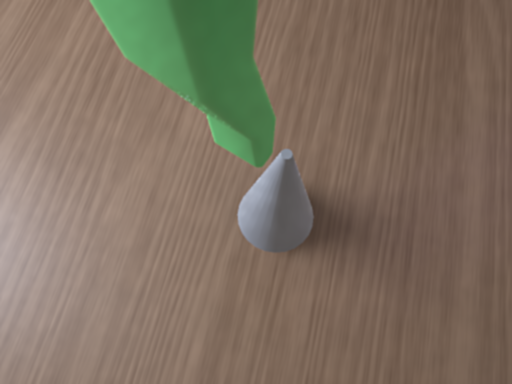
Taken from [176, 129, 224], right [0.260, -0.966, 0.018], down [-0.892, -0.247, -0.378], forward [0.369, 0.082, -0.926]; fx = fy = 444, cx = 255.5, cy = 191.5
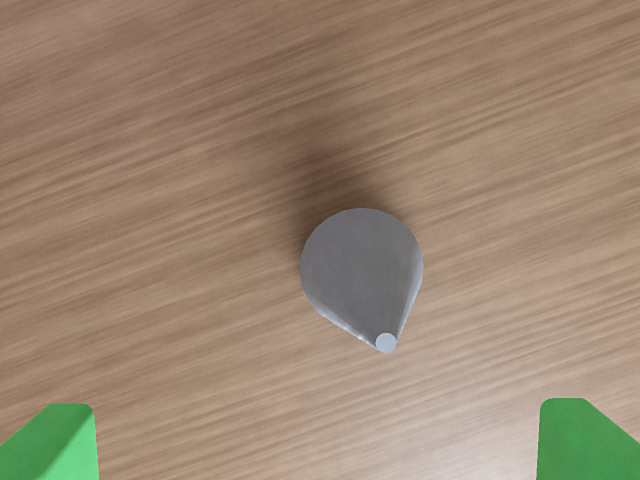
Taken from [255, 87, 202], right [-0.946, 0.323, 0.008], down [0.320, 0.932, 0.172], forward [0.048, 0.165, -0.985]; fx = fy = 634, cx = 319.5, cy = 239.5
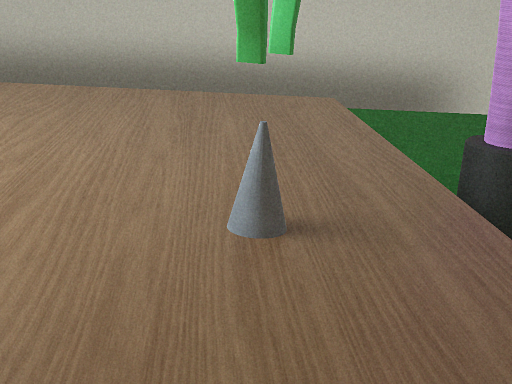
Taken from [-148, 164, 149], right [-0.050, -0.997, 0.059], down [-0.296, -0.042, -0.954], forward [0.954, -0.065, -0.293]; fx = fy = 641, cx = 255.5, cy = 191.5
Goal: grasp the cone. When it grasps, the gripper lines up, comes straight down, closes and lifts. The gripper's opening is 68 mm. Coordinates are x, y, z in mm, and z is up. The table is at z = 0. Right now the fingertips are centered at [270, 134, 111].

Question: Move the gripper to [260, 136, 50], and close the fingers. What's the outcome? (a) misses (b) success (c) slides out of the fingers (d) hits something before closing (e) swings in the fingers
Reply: b
